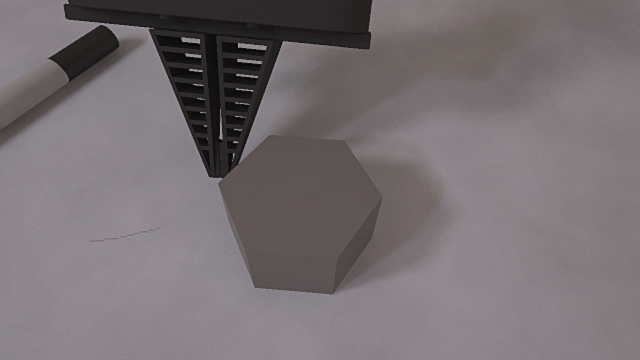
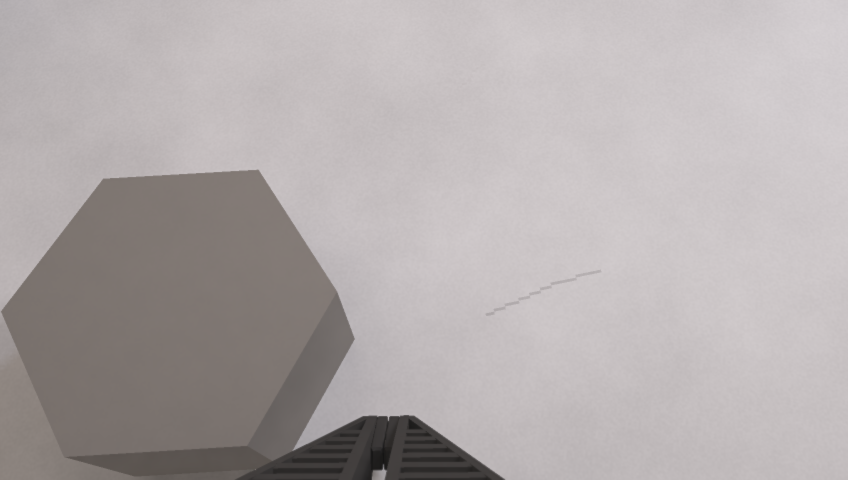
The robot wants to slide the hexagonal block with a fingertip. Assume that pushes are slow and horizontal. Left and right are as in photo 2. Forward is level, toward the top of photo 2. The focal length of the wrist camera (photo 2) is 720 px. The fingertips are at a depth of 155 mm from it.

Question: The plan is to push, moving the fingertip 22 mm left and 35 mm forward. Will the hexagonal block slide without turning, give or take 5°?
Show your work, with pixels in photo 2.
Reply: The push goes from (388, 425) to (297, 273).
In photo 2, it goes mostly up.
The center of mass is at (195, 326). Projected to the push's height, it's at (206, 337).
The push's line passes right of the center of mass.
Pushing up, right of the center of mass, turns it counterclockwise.
Answer: No.
